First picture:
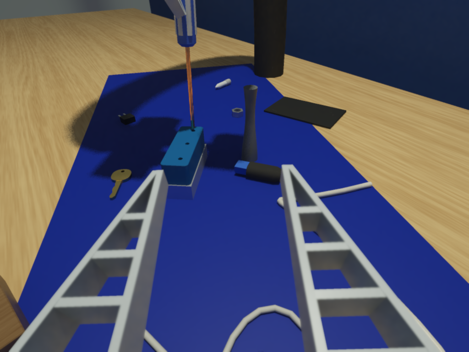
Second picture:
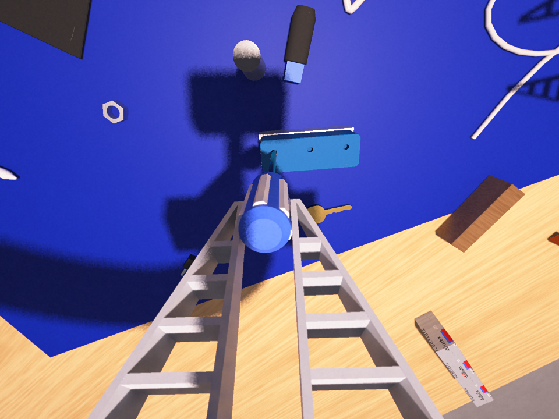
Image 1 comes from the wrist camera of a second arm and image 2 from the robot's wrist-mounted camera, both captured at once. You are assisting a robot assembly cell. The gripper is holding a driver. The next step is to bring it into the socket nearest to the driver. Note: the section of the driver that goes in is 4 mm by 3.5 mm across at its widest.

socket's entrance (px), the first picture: [193, 130]
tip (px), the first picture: [193, 128]
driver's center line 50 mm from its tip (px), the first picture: [189, 82]
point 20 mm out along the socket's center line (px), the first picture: [191, 113]
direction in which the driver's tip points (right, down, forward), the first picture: [-0.02, 0.83, 0.56]
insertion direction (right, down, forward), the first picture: [0.02, 0.80, 0.60]
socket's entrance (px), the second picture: [274, 152]
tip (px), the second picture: [274, 153]
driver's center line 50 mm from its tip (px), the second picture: [272, 169]
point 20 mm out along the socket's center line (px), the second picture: [274, 158]
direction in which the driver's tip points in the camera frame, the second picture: [0.01, -0.40, 0.92]
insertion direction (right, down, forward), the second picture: [-0.04, -0.42, 0.91]
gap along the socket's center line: 0.003 m
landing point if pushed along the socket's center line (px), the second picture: [274, 152]
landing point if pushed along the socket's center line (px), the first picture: [193, 130]

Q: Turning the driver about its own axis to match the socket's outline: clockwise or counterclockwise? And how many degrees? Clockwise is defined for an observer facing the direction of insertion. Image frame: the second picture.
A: Hard to tell from this view: probably between 23° clockwise and 23° counterclockwise. I'd look again from closer, or from another side.

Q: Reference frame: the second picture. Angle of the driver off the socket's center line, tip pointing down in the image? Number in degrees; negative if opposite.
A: +1

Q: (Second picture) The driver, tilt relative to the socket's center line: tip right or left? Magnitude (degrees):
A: right, 3°

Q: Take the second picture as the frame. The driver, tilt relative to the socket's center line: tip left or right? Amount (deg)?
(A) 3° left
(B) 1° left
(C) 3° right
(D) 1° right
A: C
